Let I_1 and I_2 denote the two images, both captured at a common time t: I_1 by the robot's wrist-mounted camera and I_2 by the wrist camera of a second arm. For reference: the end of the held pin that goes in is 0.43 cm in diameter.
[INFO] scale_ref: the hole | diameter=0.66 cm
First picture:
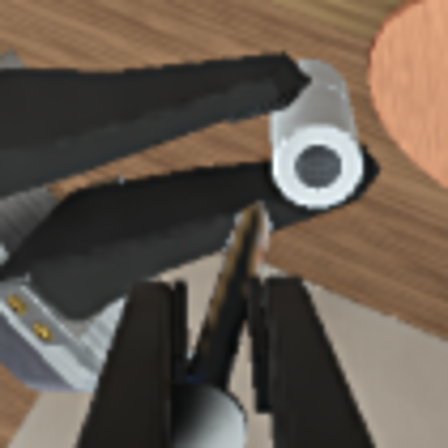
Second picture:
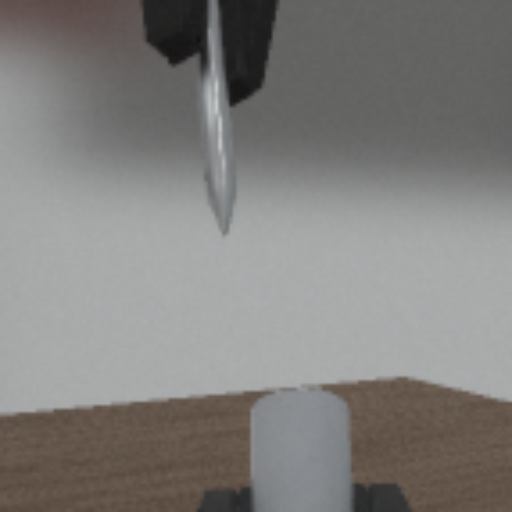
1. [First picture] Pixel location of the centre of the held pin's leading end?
(259, 203)
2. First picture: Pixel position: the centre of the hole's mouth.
(318, 166)
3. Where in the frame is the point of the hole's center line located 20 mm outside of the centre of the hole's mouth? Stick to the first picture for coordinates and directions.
(326, 224)
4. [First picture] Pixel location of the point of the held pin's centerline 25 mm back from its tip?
(231, 297)
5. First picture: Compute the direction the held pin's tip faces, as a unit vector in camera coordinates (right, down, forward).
[0.12, -0.32, 0.94]
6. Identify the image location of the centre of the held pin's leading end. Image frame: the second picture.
(225, 234)
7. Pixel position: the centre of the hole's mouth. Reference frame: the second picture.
(299, 408)
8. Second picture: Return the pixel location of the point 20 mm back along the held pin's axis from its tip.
(214, 112)
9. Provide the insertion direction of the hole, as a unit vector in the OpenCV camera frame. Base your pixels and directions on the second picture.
[0.04, 0.87, -0.50]
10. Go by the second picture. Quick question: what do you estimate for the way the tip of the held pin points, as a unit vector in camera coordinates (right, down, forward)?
[0.11, 0.91, -0.40]
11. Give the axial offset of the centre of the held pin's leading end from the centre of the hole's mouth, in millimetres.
25
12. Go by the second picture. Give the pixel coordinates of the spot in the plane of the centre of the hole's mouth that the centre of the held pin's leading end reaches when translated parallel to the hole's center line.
(225, 399)
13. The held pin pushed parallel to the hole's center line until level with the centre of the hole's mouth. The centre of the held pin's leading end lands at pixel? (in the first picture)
(256, 132)
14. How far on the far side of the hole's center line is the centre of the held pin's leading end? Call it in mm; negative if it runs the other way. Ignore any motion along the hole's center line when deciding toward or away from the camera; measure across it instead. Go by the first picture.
-6
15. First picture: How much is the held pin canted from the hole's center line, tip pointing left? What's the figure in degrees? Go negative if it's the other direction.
-7.3
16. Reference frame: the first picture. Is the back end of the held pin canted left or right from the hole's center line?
left
